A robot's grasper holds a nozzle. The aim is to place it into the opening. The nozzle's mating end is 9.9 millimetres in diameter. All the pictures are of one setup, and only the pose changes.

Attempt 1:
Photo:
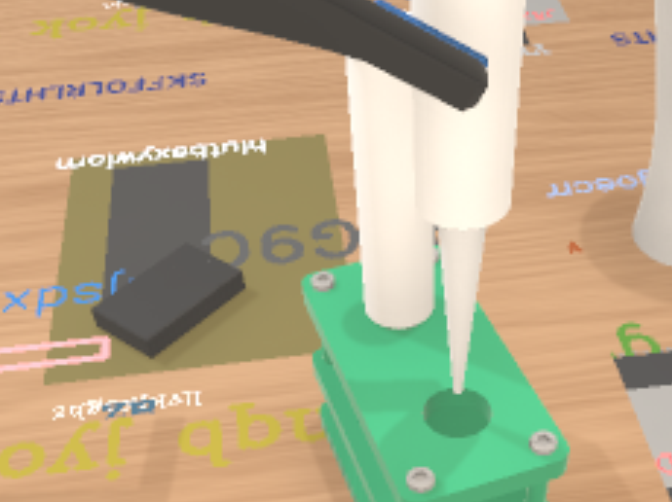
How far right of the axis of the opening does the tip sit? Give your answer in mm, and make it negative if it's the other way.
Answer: 0.0

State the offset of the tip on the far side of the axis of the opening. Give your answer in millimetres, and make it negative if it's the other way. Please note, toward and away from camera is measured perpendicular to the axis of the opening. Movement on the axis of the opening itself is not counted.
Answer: 0.0

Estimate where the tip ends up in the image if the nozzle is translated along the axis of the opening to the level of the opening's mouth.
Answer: (457, 412)

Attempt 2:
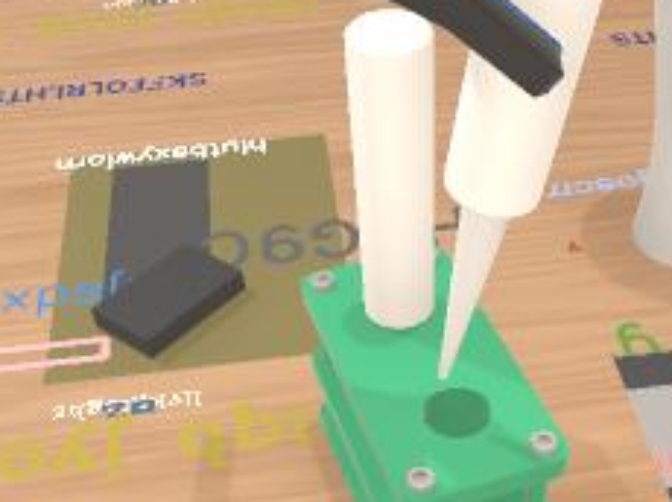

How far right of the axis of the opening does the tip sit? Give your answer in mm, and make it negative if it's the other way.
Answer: -3.4

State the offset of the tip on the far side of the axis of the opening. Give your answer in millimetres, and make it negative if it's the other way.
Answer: -0.9

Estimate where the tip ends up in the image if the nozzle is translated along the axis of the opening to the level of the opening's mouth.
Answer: (442, 415)

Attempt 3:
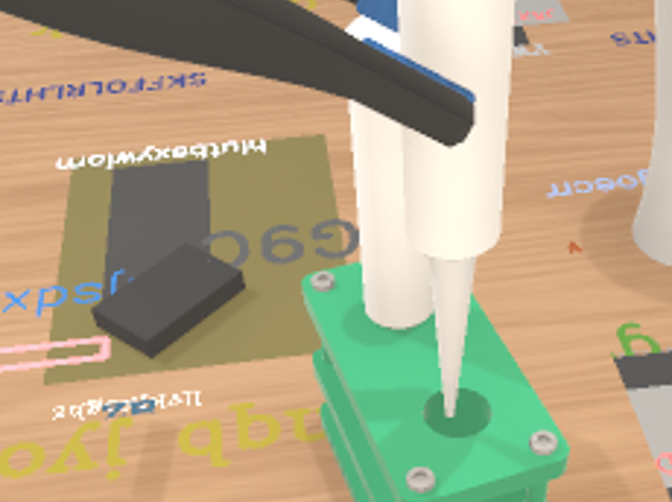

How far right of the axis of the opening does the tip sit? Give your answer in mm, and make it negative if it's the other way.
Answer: -1.7

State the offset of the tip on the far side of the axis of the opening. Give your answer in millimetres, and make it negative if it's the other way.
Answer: -3.4

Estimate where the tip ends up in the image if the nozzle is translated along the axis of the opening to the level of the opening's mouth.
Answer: (449, 423)

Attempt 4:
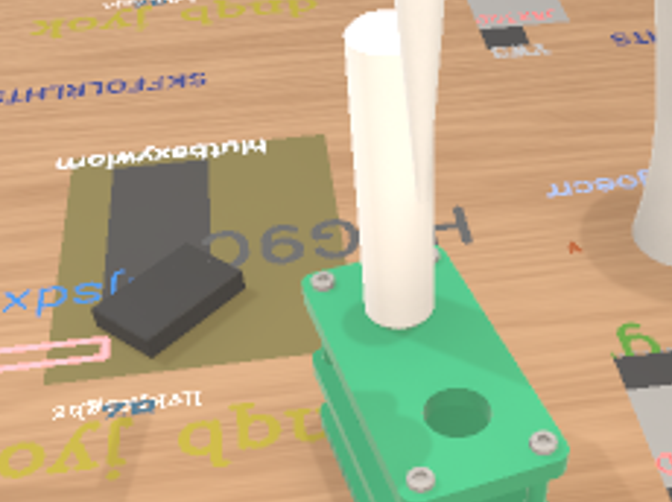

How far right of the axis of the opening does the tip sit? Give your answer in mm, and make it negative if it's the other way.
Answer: -7.5

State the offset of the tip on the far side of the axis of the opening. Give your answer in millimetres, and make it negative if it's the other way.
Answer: 0.2

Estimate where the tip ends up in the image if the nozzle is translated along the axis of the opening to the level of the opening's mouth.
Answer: (425, 411)

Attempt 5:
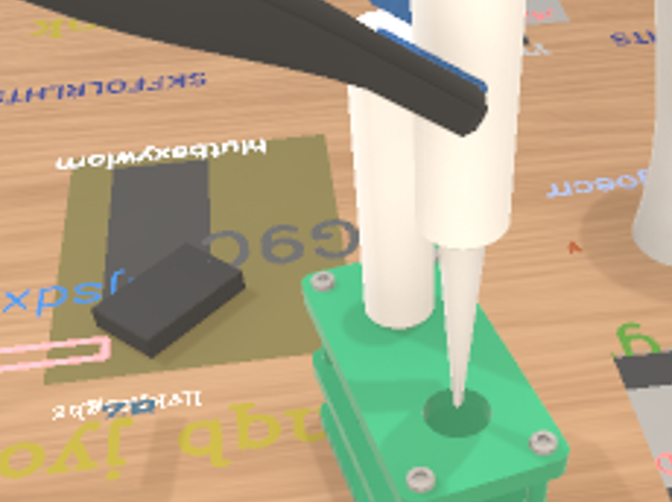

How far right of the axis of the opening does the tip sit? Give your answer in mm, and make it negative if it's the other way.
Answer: 0.0

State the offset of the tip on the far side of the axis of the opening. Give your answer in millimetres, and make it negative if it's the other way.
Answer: -0.1

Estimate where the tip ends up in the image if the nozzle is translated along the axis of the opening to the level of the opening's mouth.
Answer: (457, 412)

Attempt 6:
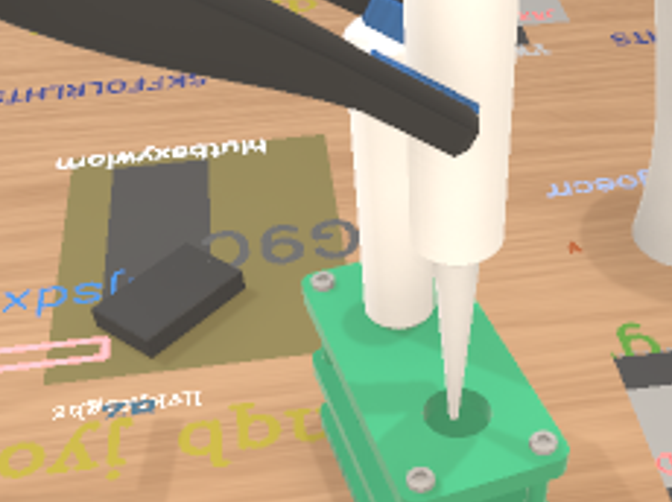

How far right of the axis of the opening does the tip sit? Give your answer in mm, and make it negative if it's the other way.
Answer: -0.8

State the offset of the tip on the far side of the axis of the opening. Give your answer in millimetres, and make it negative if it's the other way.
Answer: -1.5

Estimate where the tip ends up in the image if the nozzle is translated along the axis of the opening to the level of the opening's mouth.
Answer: (453, 416)

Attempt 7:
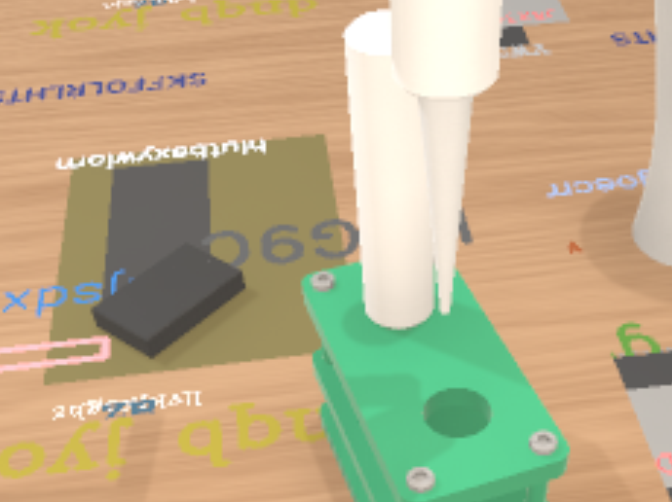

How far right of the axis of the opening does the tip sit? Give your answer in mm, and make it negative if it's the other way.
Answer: -3.1

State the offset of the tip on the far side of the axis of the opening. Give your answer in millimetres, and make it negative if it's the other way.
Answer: 0.3

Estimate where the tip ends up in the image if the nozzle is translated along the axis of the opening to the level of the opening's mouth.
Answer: (444, 411)

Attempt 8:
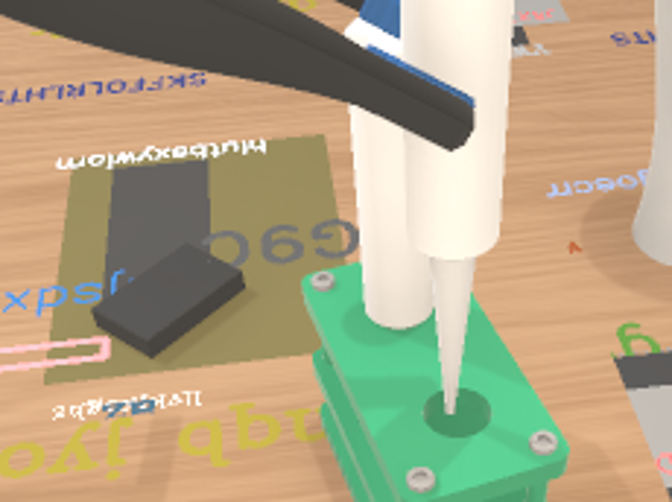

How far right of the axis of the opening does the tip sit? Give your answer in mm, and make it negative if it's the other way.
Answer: -1.7

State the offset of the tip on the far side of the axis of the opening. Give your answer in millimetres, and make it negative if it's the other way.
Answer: -0.1

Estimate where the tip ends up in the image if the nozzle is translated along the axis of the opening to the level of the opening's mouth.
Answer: (450, 412)
